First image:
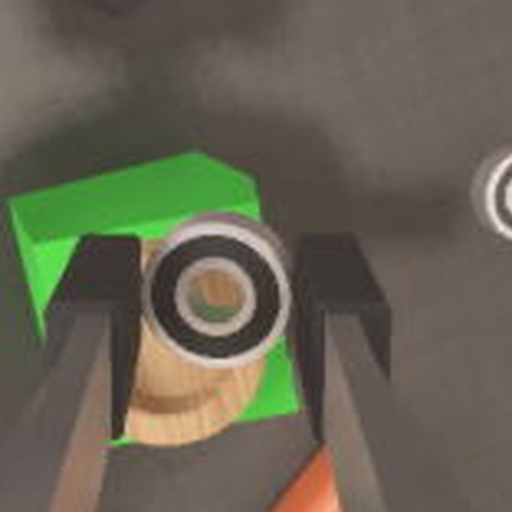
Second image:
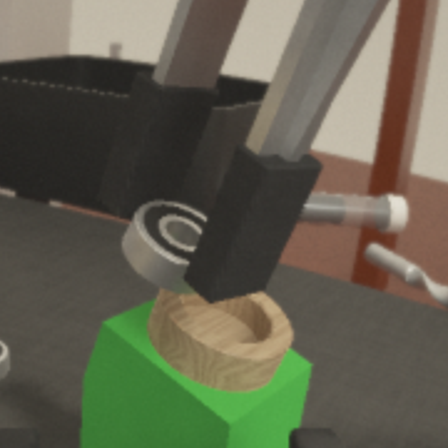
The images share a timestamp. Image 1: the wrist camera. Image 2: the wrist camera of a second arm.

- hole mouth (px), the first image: [164, 352]
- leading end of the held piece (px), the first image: [222, 280]
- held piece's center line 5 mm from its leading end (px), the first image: [217, 291]
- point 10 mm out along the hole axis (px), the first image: [161, 377]
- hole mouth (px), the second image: [228, 310]
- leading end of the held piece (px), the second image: [169, 258]
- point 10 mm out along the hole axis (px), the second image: [244, 276]
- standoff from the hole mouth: 10.7 mm
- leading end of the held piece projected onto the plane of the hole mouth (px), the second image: [154, 296]
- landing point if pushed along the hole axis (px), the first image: [221, 259]
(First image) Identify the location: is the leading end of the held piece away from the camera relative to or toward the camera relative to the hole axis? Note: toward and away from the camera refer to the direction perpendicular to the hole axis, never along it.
toward
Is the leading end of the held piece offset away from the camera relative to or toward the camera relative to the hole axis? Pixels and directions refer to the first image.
toward
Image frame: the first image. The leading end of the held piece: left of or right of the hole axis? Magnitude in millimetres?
right, 8.2 mm
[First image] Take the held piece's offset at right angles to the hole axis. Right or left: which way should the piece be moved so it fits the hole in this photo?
left
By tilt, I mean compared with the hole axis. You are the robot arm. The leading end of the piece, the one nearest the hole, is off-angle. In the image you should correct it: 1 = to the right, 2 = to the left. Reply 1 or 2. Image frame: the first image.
2
